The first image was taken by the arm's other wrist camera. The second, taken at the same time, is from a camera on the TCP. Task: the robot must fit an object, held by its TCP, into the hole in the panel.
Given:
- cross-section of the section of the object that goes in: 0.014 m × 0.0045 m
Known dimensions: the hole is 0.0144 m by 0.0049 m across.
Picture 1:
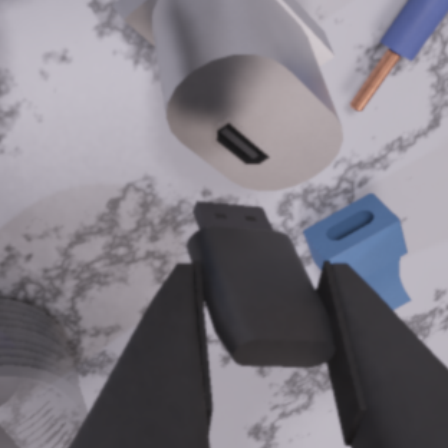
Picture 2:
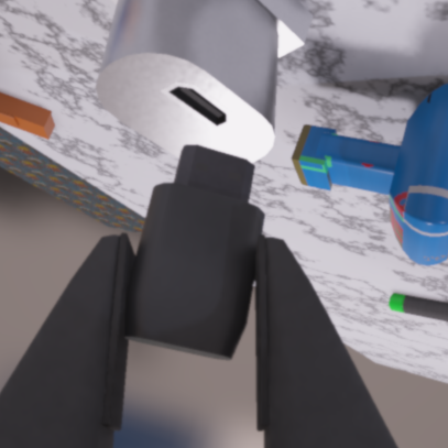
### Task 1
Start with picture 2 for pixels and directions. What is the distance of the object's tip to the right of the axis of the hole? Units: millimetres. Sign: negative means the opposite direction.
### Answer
4.6

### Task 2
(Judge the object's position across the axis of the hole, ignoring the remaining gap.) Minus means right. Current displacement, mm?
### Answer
-4.6 mm

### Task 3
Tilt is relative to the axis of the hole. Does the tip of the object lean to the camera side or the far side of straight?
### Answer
It leans to the camera side, by 8°.

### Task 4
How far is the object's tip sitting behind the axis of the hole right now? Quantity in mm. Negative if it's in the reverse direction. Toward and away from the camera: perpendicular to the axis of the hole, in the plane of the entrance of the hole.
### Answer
-4.0

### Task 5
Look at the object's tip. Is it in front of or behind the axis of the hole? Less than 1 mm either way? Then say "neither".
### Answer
in front

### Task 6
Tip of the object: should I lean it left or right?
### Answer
Left.

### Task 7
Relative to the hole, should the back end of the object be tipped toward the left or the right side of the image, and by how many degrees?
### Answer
Toward the right side, 5 degrees

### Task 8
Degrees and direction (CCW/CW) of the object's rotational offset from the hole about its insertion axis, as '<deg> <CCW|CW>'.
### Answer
31 CCW

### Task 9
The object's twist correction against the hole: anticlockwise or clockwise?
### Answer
The twist correction is clockwise.
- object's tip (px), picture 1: (225, 211)
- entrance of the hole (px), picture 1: (240, 146)
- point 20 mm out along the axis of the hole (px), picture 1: (258, 220)
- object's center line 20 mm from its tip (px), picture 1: (256, 285)
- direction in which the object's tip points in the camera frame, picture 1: [-0.17, -0.65, 0.74]
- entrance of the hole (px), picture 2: (201, 105)
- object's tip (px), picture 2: (219, 155)
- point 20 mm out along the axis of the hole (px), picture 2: (190, 190)
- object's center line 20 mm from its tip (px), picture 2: (198, 258)
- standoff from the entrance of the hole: 14.2 mm
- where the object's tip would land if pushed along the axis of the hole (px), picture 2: (226, 95)
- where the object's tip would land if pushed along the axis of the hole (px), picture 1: (215, 160)

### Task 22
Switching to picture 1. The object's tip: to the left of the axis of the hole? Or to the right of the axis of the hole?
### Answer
left

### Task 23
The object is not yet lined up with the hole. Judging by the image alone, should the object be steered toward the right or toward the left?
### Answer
Toward the right

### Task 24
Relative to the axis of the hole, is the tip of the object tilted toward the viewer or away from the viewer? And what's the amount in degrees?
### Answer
6 degrees away

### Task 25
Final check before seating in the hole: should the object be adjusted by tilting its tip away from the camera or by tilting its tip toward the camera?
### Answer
It should be adjusted by tilting its tip 6° toward the camera.
